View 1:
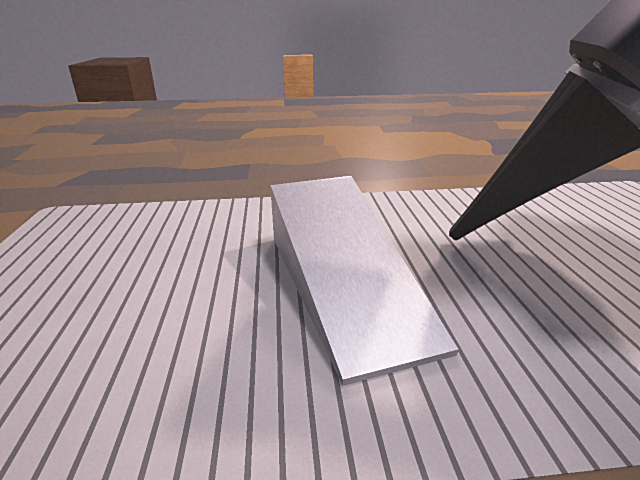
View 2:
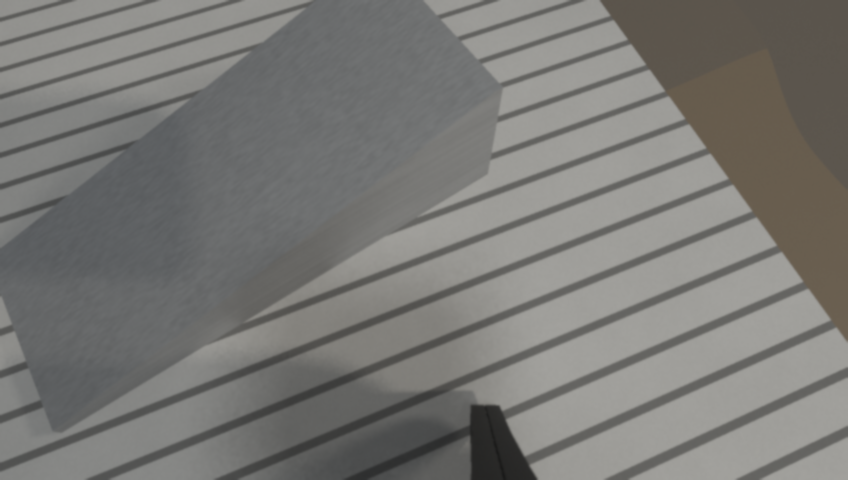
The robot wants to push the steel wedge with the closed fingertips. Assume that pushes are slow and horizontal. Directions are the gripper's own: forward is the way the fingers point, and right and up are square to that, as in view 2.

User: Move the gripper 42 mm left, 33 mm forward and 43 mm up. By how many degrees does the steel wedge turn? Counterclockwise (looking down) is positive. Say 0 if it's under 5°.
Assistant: 0

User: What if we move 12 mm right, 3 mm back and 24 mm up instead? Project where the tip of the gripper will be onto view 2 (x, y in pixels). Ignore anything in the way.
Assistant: [556, 299]

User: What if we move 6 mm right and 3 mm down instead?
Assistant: [512, 427]
